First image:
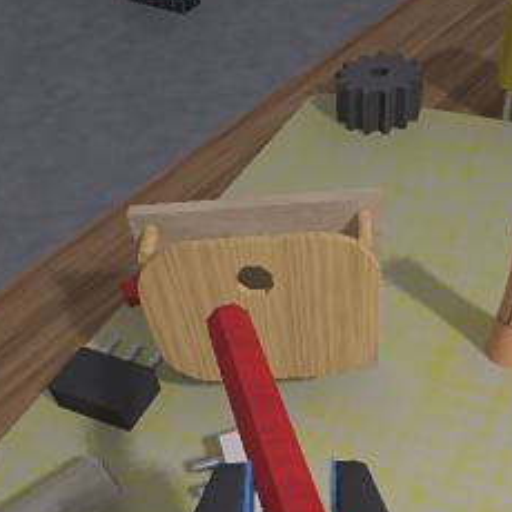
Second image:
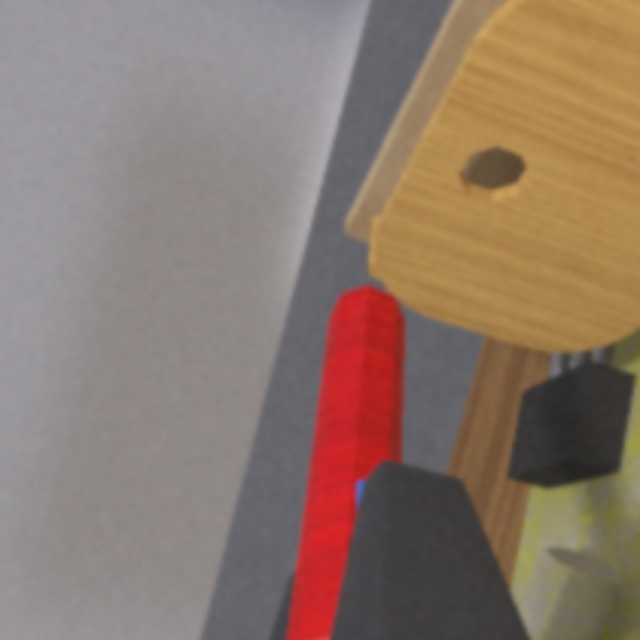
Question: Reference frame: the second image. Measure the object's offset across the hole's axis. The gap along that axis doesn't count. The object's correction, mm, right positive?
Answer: 21.0 mm
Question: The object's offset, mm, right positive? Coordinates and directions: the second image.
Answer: -21.0 mm
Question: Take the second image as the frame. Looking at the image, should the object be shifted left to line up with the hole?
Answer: No
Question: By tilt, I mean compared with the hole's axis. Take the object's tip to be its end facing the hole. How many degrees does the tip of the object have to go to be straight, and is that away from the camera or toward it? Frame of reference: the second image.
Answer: 17.5°, toward the camera
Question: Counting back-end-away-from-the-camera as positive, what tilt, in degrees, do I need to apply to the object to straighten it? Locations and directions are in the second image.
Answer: 17.5 degrees
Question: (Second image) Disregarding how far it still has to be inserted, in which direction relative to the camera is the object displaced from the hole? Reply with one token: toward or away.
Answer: toward
